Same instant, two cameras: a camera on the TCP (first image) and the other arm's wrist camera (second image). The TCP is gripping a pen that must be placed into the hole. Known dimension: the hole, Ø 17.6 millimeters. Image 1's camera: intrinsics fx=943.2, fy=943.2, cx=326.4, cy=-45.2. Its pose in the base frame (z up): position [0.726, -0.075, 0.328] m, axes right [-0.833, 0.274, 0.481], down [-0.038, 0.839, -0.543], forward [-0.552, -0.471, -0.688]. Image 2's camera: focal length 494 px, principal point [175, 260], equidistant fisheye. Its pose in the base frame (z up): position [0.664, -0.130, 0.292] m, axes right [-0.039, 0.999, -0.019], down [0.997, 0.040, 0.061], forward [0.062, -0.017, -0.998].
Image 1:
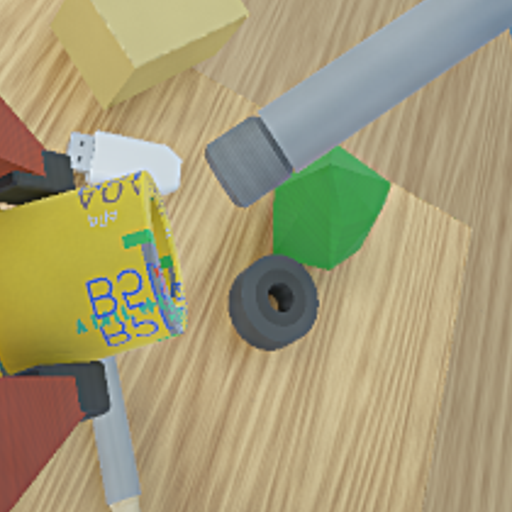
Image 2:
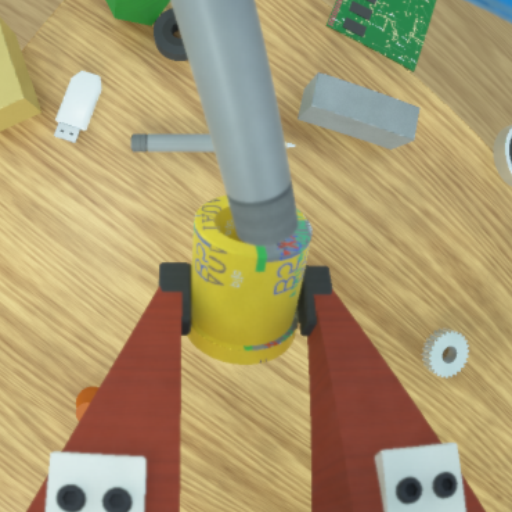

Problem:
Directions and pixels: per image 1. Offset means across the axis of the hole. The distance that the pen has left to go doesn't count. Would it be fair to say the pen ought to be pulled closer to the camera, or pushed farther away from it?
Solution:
pushed
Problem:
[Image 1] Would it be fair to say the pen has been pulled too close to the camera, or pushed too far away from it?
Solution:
pulled
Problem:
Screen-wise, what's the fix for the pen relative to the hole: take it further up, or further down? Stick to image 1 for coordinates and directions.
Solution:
Take it further down on the screen.
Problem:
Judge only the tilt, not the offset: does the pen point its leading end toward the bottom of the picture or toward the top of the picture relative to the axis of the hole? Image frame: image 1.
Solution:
Down
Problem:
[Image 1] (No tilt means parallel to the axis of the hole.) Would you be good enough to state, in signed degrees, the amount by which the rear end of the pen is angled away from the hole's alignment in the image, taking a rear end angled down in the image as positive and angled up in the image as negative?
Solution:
-18°
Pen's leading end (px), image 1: [220, 180]
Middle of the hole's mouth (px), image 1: [165, 249]
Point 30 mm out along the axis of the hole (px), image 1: [341, 197]
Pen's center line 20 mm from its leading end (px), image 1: [335, 102]
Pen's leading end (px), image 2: [267, 229]
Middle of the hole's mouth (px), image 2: [253, 221]
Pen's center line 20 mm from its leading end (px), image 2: [244, 124]
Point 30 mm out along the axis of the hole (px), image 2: [268, 91]
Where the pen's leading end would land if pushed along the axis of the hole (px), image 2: [258, 289]
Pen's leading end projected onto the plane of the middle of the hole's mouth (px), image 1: [131, 206]
